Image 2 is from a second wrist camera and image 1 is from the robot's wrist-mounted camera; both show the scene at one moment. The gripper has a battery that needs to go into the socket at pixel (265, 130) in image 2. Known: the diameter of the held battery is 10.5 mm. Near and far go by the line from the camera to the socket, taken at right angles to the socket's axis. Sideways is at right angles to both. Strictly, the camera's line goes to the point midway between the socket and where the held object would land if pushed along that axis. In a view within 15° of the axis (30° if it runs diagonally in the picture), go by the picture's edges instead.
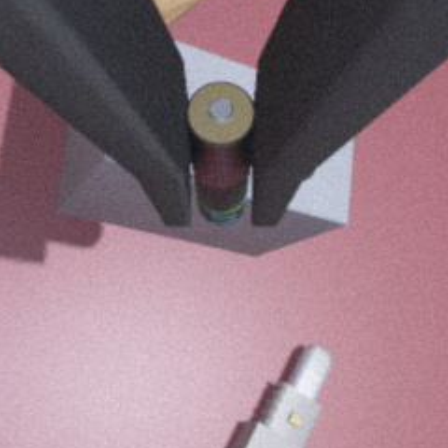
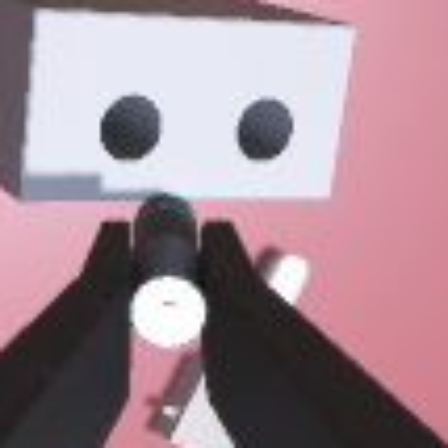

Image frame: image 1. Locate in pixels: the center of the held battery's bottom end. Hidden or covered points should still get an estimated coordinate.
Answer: (221, 201)
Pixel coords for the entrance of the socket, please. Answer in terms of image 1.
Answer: (296, 158)
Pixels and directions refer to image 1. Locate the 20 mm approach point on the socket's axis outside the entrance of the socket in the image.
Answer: (348, 129)
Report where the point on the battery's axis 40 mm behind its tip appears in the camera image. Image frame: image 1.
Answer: (220, 123)
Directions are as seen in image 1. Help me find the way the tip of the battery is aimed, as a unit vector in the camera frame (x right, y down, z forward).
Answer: [0.00, 0.18, 0.98]
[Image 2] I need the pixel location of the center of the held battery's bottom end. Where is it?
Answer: (165, 222)
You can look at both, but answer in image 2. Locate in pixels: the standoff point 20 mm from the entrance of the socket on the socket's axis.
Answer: (329, 157)
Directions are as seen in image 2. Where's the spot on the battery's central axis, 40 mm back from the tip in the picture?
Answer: (167, 302)
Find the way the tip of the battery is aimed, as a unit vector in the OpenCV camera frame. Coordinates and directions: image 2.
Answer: [0.03, -0.32, 0.95]
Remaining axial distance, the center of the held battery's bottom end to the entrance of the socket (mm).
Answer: 2.2 mm
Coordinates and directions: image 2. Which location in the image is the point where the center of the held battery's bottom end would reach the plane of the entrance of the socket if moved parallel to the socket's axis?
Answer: (159, 219)
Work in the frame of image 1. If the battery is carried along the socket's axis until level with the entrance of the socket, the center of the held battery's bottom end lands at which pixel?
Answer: (217, 204)
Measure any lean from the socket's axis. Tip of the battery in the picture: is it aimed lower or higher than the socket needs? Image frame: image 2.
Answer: higher
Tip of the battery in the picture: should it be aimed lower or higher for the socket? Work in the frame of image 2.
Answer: lower
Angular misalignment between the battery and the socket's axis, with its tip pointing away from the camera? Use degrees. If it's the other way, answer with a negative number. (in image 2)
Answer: 24
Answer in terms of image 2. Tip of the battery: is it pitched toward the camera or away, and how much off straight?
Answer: Away, 24°
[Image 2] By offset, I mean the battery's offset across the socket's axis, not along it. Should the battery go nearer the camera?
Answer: No
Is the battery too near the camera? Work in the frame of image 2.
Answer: Yes
